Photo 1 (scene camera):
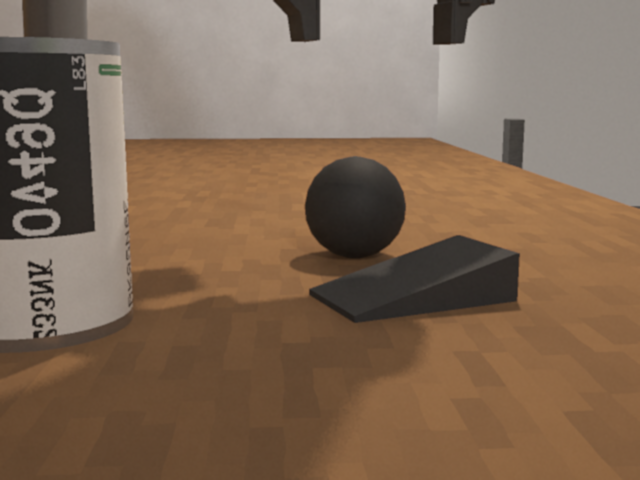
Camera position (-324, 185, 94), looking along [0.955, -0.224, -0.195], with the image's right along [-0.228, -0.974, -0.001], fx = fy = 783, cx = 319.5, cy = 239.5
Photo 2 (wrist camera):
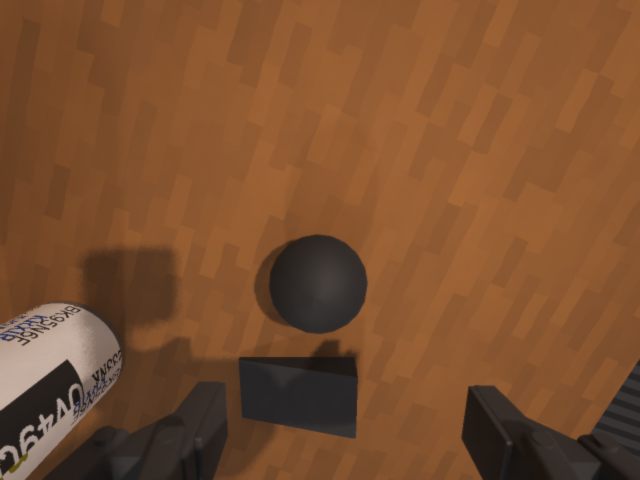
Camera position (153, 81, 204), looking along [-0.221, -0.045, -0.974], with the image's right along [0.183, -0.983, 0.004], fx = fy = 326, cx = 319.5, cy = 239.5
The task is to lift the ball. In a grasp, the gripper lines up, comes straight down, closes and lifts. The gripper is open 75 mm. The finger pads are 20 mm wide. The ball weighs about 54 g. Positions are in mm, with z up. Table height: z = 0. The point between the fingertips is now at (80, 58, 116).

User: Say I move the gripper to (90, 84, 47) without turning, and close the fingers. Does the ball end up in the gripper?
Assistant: No

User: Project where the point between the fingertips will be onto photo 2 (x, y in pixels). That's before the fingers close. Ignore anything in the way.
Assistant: (290, 286)

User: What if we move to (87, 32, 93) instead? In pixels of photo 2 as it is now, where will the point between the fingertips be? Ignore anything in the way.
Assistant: (412, 359)

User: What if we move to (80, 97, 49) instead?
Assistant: (261, 302)
